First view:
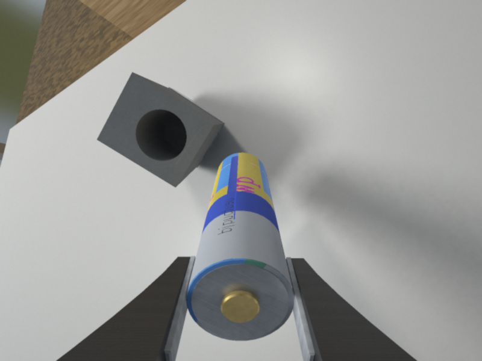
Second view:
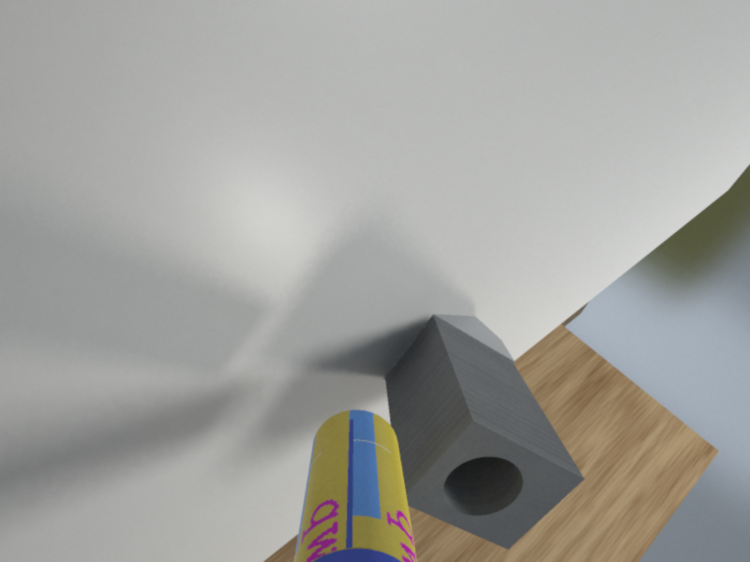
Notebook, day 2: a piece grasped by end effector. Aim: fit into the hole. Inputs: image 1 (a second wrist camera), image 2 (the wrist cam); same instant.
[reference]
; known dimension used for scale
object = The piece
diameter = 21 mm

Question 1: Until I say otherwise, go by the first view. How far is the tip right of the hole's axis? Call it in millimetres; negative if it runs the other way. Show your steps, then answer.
Tip at (241, 175), hole at (161, 135)
Gap along the axis ≈ 1.7 mm
Pushed straight in, it lands at (241, 175)
Its miss has a component of 79.3 px right
Scale that way ≈ 2.31 px/mm
Offset = 79.3 / 2.31 = 34.3 mm
=> 34.3
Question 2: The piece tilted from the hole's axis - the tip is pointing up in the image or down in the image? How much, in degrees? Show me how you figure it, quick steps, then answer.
Tip at (241, 175)
50 mm back along its center line: (240, 243)
If it were straight, that would be at (240, 214)
The difference has a component of 30.1 px down in the image
At about 3.65 px/mm, that's 30.1 / 3.65 = 8.2 mm
Its rear end leans asin(8.2 / 50) = 9° that way, so its tip points up in the image
=> Up, 9°
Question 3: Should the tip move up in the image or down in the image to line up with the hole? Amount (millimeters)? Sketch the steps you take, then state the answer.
Tip at (241, 175), hole at (161, 135)
Gap along the axis ≈ 1.7 mm
Pushed straight in, it lands at (241, 175)
Its miss has a component of 39.3 px down in the image
Scale that way ≈ 2.31 px/mm
Offset = 39.3 / 2.31 = 17.0 mm
=> Up, 17.0 mm
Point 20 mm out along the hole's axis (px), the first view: (144, 138)
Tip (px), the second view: (355, 447)
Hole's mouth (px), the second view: (483, 487)
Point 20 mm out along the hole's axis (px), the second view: (507, 560)
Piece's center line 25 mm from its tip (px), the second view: (355, 527)
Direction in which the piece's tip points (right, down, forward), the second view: [-0.04, -0.23, 0.97]
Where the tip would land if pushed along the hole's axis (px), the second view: (355, 442)
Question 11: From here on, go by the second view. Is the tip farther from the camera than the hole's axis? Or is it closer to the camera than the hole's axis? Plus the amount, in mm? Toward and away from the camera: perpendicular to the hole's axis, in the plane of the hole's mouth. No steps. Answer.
Closer, 23.2 mm
